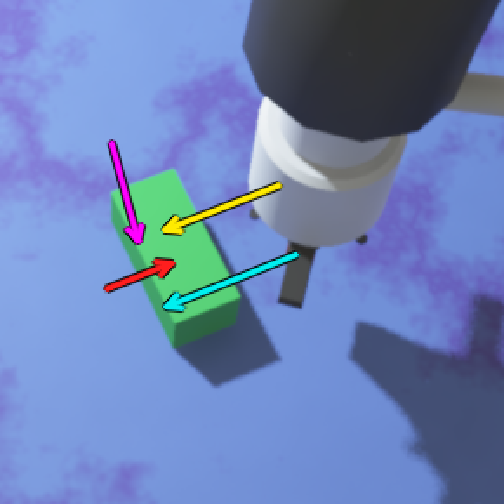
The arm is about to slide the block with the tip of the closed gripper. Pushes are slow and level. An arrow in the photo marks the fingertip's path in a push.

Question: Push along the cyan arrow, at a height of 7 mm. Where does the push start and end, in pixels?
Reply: From (296, 254) to (166, 306)

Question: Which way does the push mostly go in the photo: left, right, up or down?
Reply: left

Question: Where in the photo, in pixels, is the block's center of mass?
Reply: (173, 258)

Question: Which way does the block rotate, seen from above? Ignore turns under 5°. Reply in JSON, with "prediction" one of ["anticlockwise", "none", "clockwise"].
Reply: {"prediction": "clockwise"}
